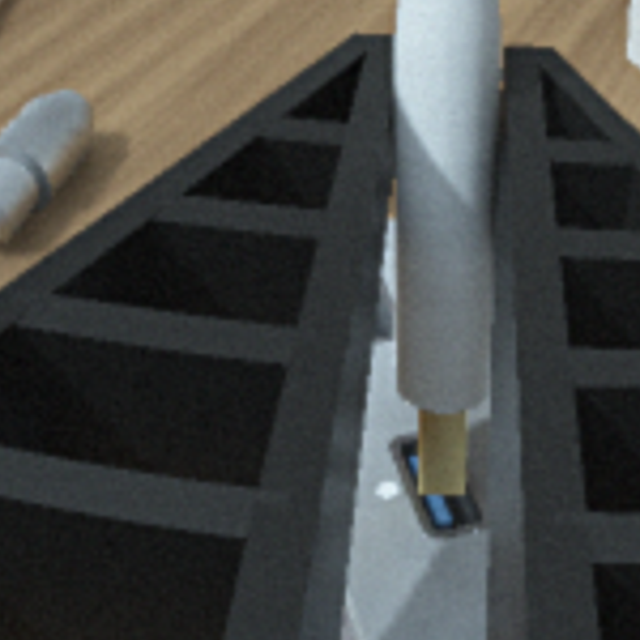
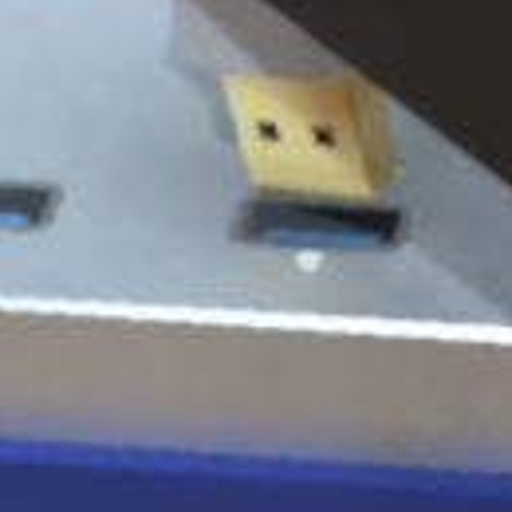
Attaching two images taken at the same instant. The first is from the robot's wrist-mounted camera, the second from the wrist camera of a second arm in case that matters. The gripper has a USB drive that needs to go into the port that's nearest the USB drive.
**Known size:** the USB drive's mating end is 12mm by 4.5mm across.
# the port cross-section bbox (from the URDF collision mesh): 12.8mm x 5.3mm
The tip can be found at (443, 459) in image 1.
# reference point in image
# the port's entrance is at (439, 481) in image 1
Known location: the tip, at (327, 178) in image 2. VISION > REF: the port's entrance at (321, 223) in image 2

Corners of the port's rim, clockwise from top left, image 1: (396, 443), (444, 434), (484, 521), (434, 532)
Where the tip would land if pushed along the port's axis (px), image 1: (441, 486)
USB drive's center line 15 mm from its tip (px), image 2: (282, 18)

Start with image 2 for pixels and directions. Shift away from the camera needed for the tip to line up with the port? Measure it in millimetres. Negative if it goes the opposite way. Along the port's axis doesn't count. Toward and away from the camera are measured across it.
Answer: 0.1
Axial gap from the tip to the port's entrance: 4.5 mm

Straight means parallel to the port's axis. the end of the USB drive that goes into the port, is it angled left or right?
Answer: right

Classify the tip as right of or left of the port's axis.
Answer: Right

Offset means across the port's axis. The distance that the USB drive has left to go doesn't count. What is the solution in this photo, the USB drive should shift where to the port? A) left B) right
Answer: A

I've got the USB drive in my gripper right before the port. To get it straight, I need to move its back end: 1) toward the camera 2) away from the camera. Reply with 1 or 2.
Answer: 1
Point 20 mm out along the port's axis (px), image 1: (448, 346)
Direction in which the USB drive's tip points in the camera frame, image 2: [0.22, 0.80, 0.57]
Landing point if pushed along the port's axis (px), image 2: (330, 224)

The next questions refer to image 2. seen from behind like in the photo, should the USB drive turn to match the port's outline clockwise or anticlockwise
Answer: anticlockwise

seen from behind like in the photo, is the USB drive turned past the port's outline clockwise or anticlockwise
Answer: clockwise
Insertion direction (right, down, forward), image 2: [0.04, 0.78, 0.62]
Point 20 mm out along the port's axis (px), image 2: (306, 14)

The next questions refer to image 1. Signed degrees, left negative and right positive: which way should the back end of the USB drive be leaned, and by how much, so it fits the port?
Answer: +2.7°

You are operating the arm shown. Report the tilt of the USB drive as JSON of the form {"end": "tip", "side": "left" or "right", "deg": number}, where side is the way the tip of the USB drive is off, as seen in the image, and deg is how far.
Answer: {"end": "tip", "side": "right", "deg": 2.7}
